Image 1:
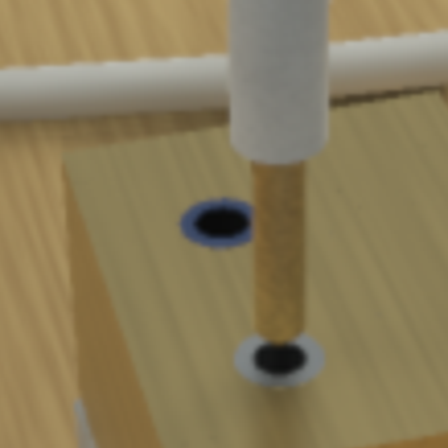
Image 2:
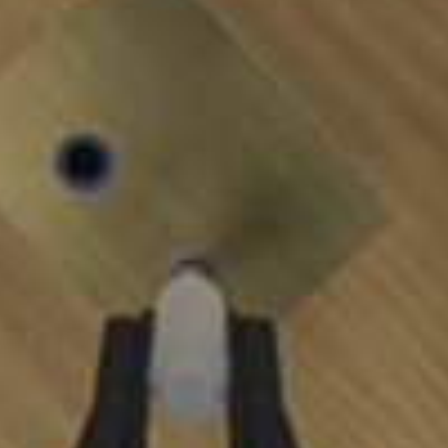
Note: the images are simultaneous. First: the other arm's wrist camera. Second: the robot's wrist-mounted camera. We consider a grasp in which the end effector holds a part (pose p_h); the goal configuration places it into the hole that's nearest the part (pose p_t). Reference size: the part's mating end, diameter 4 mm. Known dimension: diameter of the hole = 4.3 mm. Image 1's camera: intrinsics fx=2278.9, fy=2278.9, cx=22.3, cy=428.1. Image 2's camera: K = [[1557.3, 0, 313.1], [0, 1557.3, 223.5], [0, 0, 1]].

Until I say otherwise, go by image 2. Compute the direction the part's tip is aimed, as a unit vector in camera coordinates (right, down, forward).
[-0.08, -0.14, 0.99]

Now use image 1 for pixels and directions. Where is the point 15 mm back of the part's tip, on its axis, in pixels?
[279, 171]

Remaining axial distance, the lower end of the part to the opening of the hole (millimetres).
2.6 mm

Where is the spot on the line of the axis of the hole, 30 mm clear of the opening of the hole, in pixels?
[278, 23]

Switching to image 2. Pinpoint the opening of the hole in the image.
[190, 276]

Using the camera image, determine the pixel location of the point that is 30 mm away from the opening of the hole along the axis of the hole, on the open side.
[190, 326]

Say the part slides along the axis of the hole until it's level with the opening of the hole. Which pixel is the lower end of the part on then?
[190, 275]

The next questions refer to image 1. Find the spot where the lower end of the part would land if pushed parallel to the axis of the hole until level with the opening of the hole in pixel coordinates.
[279, 358]

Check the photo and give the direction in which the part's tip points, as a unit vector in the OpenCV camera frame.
[0.08, 0.76, 0.65]

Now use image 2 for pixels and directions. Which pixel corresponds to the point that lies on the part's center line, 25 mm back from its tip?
[189, 320]

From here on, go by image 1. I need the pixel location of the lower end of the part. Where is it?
[279, 332]

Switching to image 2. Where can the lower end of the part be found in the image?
[190, 279]

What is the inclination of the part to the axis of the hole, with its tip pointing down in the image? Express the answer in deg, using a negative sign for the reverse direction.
0

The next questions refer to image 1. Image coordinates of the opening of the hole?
[279, 358]
